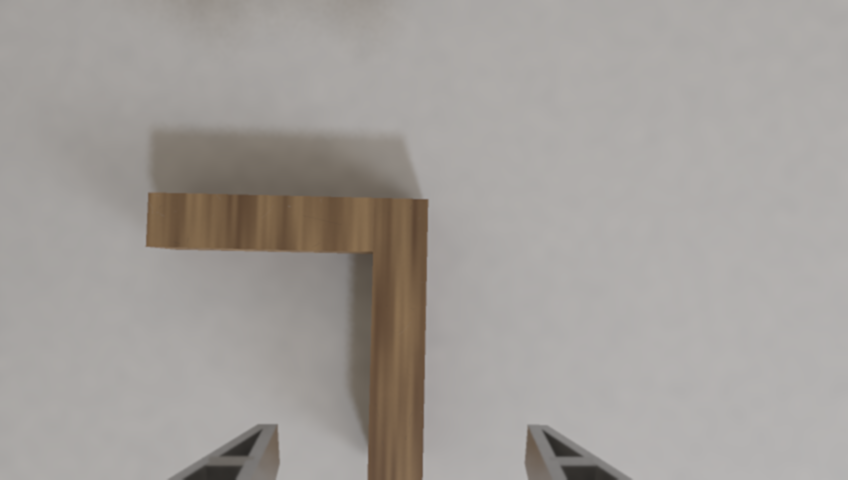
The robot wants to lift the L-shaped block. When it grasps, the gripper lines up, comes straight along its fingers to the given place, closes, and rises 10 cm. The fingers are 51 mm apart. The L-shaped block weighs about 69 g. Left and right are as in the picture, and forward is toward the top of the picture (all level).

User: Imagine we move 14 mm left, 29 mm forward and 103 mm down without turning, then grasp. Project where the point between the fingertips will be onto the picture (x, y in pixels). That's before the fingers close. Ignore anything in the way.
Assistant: (367, 288)

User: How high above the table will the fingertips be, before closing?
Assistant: 28 mm

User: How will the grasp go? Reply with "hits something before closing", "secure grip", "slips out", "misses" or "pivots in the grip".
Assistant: secure grip
